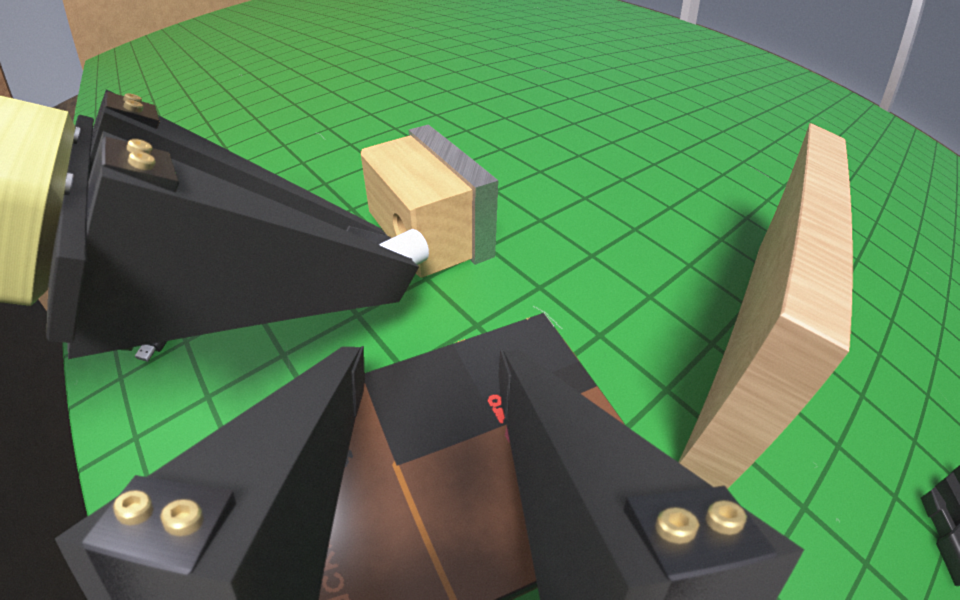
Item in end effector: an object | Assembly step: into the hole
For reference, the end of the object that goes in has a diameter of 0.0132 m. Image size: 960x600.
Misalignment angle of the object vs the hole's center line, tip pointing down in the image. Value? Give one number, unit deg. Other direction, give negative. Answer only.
-5
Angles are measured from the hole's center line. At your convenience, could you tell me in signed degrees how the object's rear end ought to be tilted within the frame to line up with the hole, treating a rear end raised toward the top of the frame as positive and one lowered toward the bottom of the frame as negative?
+5°
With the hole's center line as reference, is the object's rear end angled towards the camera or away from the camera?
Towards
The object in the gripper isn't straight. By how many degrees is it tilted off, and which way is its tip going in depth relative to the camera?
14°, tip away from the camera
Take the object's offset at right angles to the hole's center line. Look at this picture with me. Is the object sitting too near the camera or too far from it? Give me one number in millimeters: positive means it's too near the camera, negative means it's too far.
+21 mm
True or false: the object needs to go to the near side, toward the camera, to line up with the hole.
False
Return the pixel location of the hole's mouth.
(400, 231)
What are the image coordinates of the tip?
(417, 245)
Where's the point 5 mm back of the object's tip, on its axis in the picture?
(407, 250)
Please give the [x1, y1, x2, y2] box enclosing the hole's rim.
[394, 216, 407, 246]
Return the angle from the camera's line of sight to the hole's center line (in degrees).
74°
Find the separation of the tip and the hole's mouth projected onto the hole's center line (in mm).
2 mm
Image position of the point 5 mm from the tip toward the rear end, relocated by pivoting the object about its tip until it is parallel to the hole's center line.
(405, 249)
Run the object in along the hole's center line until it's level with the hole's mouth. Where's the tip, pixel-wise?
(421, 244)
